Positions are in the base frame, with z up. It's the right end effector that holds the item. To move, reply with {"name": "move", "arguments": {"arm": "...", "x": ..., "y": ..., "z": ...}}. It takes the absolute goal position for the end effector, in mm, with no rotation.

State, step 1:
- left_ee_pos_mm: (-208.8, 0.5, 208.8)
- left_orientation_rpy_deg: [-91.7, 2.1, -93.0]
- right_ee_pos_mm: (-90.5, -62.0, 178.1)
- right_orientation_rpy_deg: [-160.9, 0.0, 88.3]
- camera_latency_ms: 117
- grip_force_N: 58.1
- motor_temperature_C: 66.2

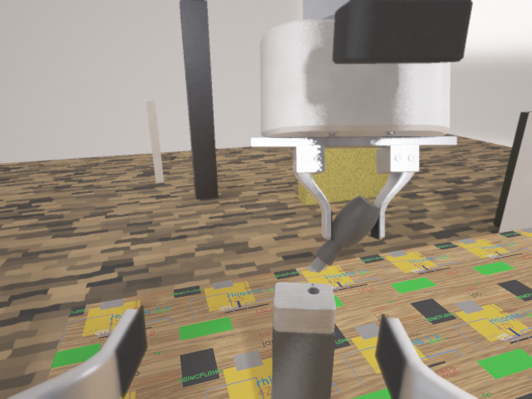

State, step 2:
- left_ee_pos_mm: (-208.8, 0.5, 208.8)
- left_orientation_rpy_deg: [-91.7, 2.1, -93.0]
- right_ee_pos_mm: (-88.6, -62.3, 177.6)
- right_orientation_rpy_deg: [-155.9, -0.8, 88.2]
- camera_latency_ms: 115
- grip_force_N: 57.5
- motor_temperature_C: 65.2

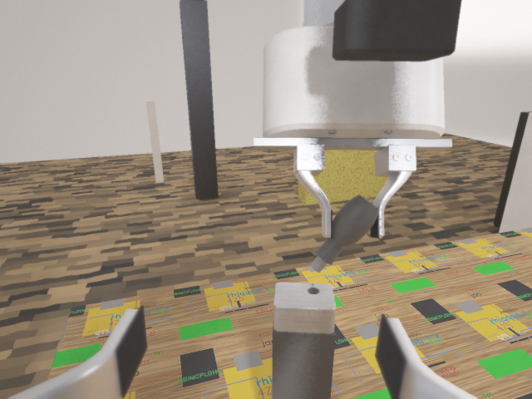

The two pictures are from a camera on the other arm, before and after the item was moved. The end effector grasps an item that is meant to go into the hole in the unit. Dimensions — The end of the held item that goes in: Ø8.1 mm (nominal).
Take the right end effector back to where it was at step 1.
{"name": "move", "arguments": {"arm": "right", "x": -90.5, "y": -62.0, "z": 178.1}}
